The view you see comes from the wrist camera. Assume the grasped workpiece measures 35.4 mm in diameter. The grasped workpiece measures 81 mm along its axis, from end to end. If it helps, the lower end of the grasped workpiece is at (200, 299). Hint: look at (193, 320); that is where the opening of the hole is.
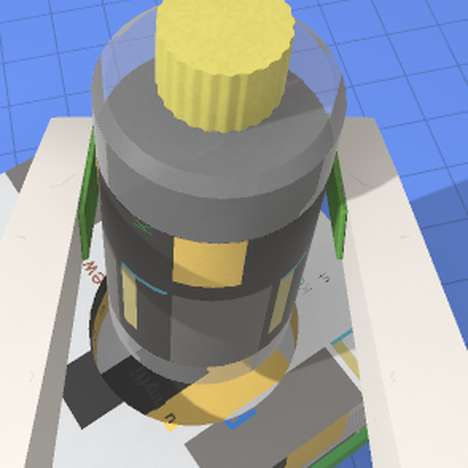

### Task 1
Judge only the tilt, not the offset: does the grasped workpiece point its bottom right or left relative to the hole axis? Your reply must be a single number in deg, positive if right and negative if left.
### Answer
-3.7
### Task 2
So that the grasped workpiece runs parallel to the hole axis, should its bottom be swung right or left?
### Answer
Right
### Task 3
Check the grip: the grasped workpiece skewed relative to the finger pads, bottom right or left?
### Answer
Left
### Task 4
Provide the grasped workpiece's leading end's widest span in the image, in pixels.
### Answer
161 px
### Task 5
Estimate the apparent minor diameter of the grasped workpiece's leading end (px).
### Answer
148 px
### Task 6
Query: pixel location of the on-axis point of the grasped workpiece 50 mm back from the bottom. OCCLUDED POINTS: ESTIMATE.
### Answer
(213, 157)
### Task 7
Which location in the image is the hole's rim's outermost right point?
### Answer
(297, 313)
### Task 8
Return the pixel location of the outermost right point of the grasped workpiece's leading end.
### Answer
(280, 296)
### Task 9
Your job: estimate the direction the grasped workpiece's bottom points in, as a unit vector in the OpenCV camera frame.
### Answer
[-0.05, 0.60, 0.80]
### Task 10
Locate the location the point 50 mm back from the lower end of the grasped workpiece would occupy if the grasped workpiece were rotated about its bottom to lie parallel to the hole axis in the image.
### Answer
(192, 158)
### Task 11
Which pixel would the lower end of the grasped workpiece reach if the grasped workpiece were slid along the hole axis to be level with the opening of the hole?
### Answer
(201, 312)
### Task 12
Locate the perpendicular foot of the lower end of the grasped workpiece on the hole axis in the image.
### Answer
(192, 308)
